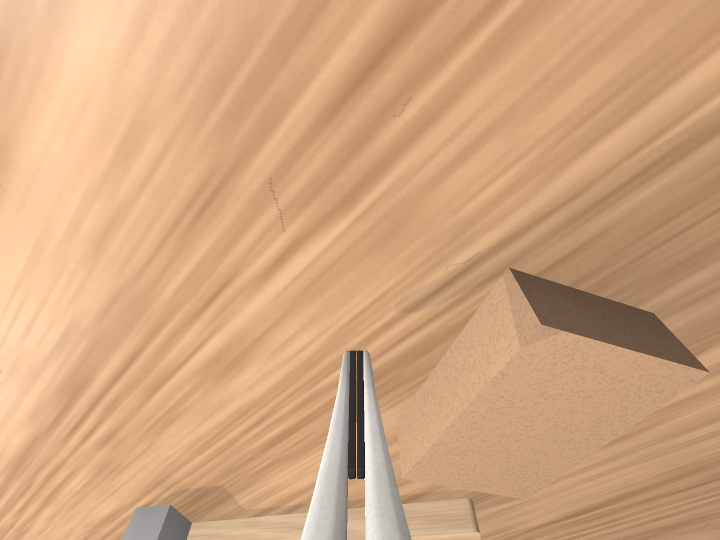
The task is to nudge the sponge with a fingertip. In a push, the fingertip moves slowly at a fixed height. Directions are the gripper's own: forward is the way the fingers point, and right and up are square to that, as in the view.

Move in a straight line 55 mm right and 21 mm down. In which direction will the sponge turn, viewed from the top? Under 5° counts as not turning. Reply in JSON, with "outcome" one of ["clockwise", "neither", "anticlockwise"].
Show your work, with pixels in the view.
The push goes from (356, 354) to (489, 389).
In the view, it goes mostly right.
The center of mass is at (519, 401). Projected to the push's height, it's at (516, 395).
The push's line passes through the center of mass.
Pushing right, through the center of mass, slides it with almost no turn.
Answer: {"outcome": "neither"}
